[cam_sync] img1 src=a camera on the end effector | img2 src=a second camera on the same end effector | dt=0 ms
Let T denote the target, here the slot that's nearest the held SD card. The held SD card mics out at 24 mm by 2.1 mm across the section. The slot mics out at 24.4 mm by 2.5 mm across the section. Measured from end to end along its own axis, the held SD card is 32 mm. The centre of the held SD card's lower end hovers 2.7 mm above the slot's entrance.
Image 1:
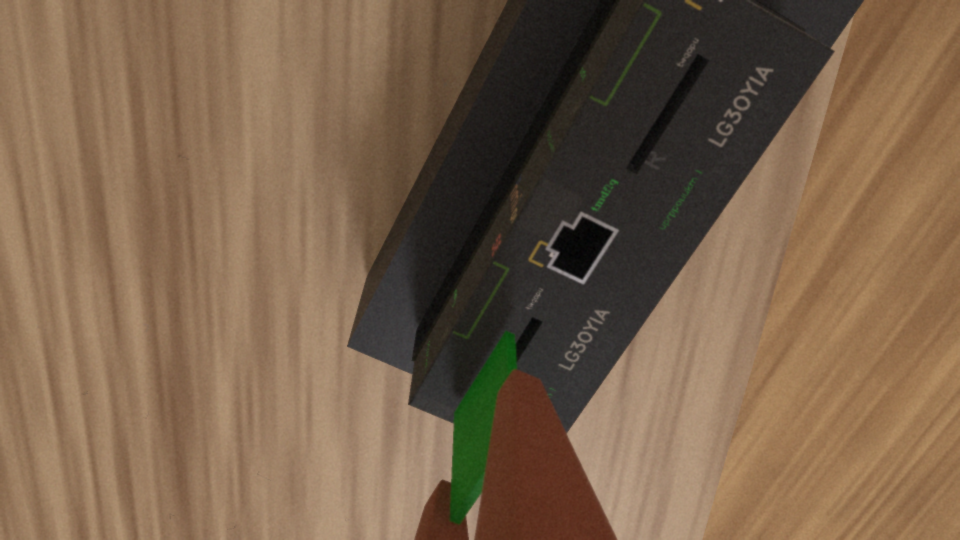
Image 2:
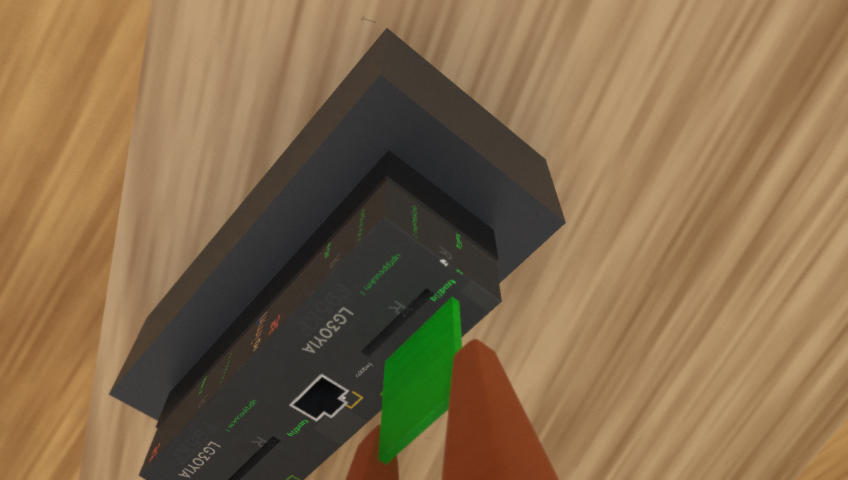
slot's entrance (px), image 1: (510, 362)
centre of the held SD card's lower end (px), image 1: (483, 374)
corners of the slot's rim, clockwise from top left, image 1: (532, 316), (543, 321), (489, 406), (478, 402)
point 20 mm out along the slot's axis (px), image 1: (512, 420)
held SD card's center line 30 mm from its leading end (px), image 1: (484, 472)
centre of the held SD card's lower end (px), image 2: (421, 331)
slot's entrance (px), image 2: (396, 323)
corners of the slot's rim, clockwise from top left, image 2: (360, 351), (426, 288), (434, 293), (368, 357)
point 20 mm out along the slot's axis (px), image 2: (394, 381)
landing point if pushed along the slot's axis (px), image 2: (421, 324)
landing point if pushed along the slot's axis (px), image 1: (483, 366)

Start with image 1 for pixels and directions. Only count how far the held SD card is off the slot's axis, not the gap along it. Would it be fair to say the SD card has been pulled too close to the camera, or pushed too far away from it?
pushed

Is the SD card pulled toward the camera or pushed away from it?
pushed

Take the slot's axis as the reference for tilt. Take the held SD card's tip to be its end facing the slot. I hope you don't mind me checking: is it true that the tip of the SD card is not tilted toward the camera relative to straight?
No

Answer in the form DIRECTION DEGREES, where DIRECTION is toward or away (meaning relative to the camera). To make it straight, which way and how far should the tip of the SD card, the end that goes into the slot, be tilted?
away 2.1

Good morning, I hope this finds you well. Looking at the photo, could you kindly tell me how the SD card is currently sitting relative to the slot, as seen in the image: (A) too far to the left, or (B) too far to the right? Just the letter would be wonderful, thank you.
A

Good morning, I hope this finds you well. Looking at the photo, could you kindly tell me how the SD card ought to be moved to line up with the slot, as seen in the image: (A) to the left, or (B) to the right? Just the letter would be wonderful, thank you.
B

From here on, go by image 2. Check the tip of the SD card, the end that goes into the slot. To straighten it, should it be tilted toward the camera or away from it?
Toward the camera

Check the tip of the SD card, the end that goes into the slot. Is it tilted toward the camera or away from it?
Away from it
